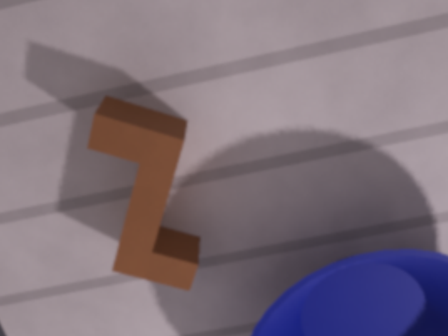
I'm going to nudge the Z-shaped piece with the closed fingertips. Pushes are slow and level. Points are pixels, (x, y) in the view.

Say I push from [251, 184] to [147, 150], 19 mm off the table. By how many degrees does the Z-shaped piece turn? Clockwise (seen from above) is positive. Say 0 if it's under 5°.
-28

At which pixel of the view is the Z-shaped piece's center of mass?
[149, 196]

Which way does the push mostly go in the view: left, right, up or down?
left
